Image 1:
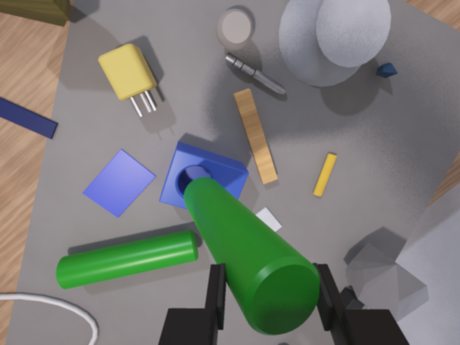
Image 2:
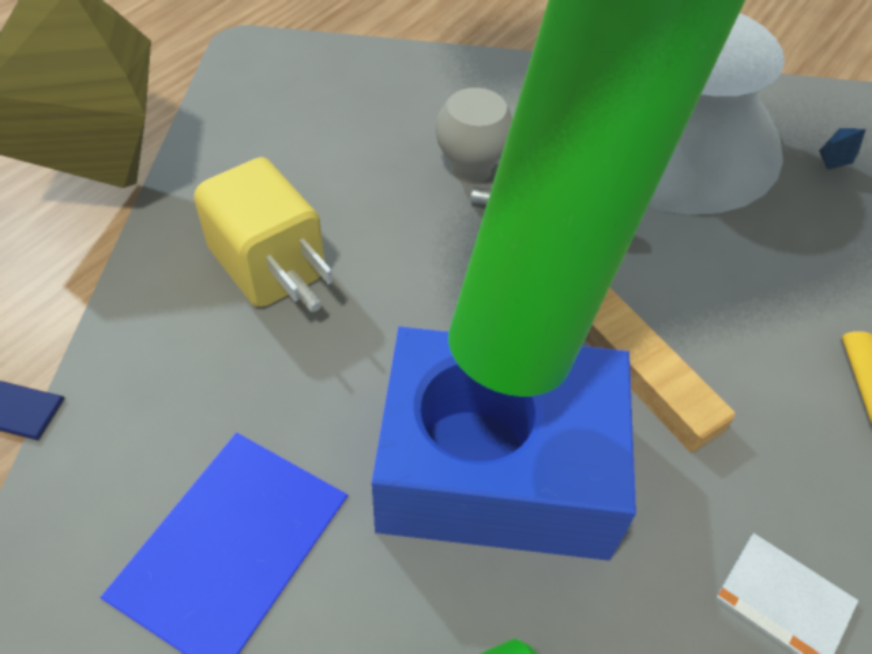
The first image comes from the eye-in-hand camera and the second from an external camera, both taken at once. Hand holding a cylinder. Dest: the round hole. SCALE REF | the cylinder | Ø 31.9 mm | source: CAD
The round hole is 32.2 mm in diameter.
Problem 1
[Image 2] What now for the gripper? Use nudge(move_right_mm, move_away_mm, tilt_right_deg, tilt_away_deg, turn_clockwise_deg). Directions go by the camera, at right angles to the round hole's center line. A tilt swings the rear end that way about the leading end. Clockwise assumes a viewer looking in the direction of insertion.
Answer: nudge(-5.4, -1.6, -8, -10, 0)
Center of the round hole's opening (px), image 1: (195, 183)
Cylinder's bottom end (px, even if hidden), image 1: (202, 195)
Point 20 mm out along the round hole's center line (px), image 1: (195, 192)
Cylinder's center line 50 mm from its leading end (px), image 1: (220, 217)
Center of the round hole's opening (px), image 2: (478, 405)
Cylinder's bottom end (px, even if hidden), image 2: (508, 352)
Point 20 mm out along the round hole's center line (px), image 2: (484, 365)
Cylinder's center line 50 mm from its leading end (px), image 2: (569, 192)
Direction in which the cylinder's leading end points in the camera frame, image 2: [-0.20, 0.69, 0.69]
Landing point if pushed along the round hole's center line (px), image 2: (498, 404)
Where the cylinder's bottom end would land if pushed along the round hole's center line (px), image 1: (201, 184)
